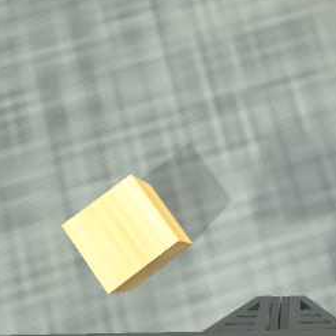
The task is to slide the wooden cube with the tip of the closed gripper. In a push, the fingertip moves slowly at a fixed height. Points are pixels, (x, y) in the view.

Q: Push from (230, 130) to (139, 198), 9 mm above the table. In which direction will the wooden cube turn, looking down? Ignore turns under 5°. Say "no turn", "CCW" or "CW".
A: CCW
